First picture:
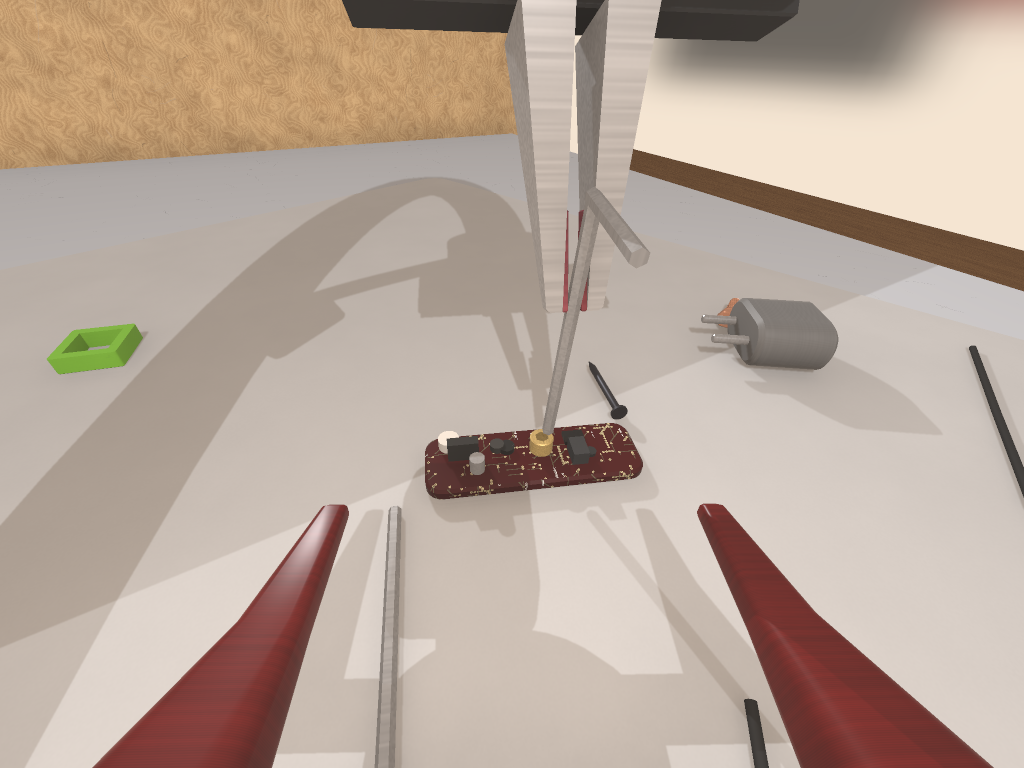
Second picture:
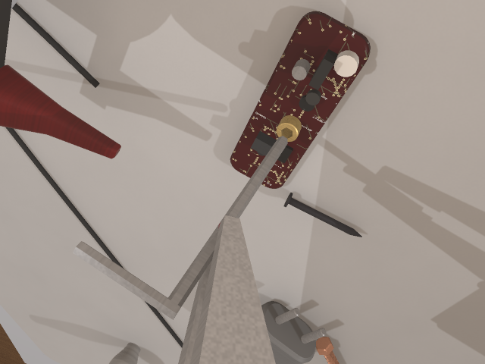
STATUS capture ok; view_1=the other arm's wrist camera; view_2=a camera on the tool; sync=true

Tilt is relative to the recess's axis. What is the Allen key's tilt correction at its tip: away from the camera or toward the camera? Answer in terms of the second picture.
The tip needs 1.9° away from the camera.
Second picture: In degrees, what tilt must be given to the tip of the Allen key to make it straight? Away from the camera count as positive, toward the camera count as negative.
+1.9°
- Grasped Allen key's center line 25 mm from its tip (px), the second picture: (257, 178)
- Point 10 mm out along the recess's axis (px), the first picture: (543, 416)
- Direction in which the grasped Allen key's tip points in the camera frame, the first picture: [-0.08, 0.73, 0.68]
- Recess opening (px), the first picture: (541, 436)
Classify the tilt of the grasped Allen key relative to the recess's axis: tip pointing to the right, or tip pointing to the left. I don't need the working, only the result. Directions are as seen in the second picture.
Right
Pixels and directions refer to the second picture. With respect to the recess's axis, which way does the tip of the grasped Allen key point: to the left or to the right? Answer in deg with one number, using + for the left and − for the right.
-5.2
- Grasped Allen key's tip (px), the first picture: (547, 431)
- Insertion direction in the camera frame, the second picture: [0.34, -0.61, 0.72]
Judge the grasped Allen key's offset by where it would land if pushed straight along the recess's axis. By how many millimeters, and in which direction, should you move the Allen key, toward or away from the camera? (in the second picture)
1.9 mm toward the camera
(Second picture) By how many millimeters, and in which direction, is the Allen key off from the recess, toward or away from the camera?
1.9 mm away from the camera
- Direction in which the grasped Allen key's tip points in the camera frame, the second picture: [0.43, -0.59, 0.68]
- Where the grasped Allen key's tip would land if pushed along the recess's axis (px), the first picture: (547, 435)
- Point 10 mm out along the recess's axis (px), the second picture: (280, 147)
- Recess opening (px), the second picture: (286, 133)
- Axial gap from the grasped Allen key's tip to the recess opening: 0.0024 m
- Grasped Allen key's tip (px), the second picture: (283, 140)
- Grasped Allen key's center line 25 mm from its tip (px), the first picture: (558, 380)
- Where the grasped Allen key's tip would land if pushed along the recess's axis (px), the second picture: (284, 136)
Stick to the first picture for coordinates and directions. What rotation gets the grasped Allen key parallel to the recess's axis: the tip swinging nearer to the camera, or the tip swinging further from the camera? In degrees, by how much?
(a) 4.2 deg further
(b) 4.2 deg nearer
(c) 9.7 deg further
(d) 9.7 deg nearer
b
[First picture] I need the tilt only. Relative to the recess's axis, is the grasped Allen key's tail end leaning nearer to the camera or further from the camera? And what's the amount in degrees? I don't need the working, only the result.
4.2 deg nearer
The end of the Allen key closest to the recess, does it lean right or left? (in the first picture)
It leans left.
